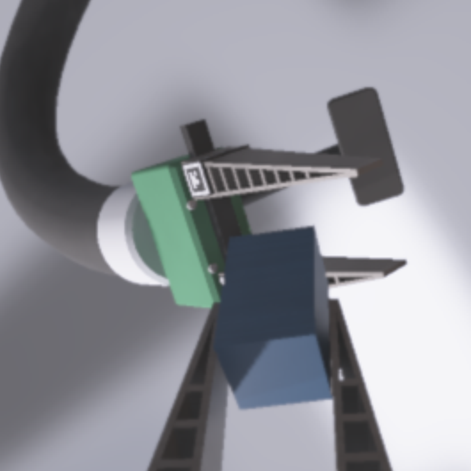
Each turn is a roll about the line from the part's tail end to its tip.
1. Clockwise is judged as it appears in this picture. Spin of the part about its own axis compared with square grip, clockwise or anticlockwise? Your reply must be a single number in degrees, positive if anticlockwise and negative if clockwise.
8

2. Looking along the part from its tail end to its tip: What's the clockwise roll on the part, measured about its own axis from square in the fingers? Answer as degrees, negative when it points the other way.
-8

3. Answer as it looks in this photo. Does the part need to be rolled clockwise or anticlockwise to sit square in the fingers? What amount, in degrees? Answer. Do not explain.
8° clockwise

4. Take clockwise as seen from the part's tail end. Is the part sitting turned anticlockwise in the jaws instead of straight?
yes
